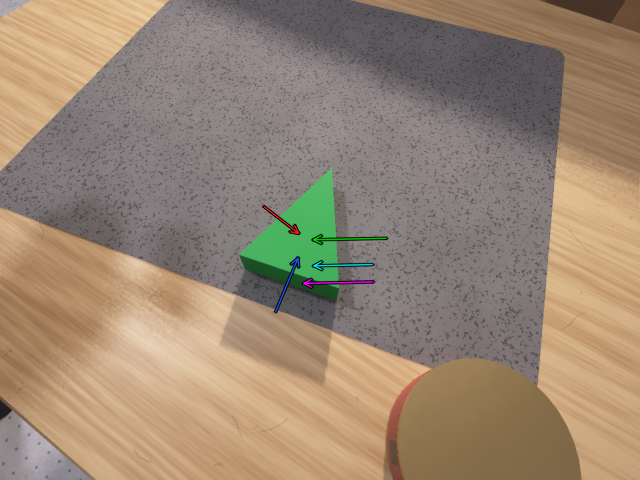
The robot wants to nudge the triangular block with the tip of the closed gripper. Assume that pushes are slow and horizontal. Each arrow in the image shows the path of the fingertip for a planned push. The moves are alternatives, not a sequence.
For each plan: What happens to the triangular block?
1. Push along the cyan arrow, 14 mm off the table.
It slides, and turns clockwise by about 30° (seen from above).
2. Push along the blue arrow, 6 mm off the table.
It slides along with almost no turn.
